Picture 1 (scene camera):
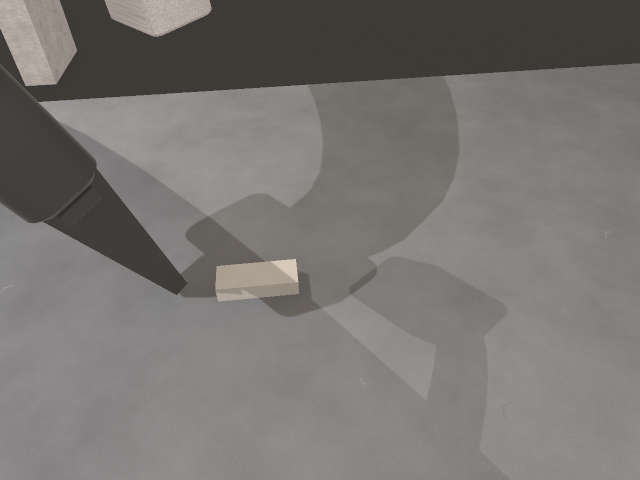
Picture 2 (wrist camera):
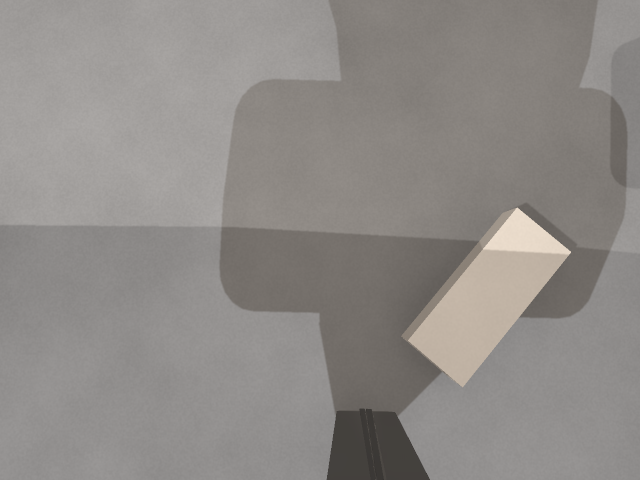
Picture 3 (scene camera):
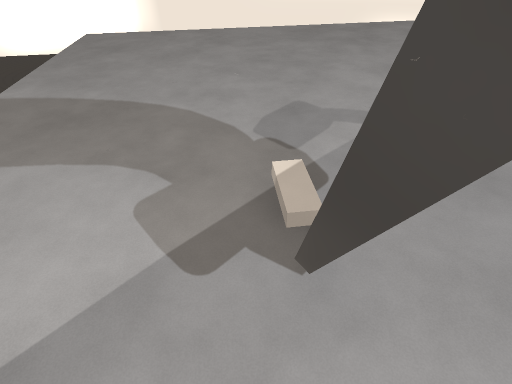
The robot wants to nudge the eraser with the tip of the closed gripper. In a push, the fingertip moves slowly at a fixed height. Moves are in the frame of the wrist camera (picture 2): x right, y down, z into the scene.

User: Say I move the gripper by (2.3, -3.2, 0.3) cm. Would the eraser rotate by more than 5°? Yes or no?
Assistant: Yes

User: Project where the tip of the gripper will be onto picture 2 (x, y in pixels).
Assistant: (440, 308)

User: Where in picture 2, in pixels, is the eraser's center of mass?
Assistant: (483, 295)
